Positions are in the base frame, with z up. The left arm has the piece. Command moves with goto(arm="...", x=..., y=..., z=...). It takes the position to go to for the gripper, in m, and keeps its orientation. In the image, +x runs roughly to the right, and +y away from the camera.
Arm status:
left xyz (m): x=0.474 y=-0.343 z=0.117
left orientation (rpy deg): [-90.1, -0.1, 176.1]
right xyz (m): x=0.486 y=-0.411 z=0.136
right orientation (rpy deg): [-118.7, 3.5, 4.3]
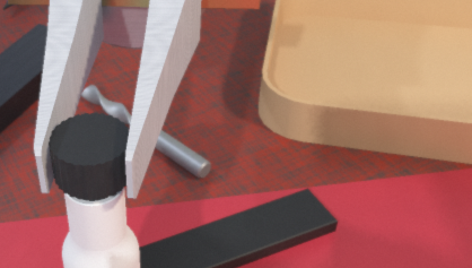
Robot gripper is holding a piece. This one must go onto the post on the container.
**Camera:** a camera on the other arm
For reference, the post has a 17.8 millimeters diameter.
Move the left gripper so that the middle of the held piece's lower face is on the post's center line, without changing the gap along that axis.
goto(arm="left", x=0.474, y=-0.343, z=0.117)
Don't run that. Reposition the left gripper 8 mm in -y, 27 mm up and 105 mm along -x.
goto(arm="left", x=0.369, y=-0.351, z=0.144)
